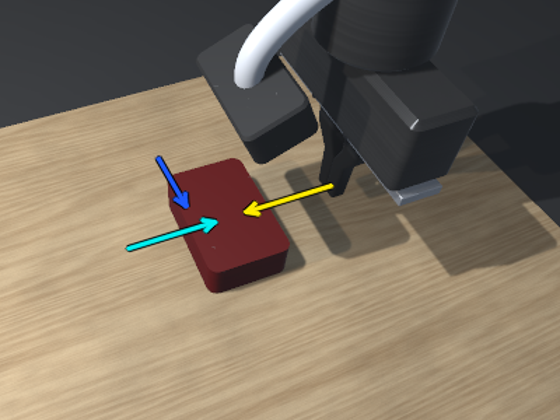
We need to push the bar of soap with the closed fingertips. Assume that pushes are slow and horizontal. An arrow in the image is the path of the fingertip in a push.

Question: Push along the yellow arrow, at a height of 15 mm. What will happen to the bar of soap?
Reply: It slides along with almost no turn.
